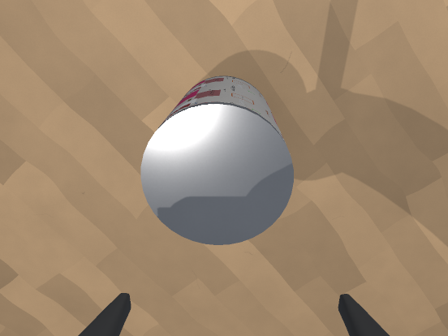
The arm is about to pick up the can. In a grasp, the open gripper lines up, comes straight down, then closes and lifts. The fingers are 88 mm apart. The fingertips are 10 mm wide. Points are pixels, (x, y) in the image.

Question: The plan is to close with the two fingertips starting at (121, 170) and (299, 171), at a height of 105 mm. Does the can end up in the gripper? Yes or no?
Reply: Yes
